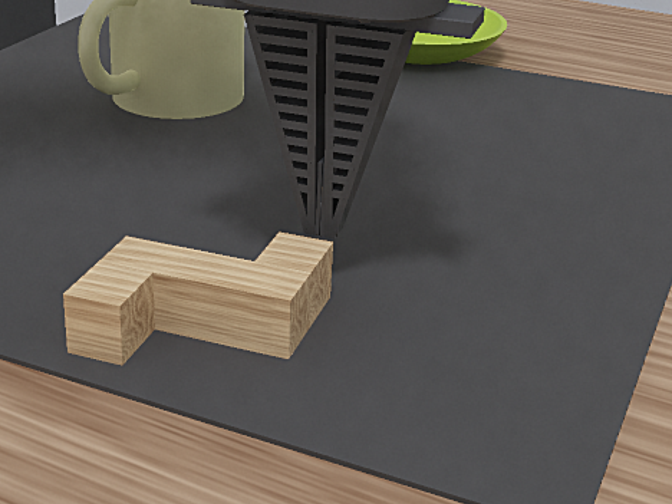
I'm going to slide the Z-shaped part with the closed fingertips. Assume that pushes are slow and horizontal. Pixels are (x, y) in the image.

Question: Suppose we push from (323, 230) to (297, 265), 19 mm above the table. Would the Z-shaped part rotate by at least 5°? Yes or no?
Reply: Yes
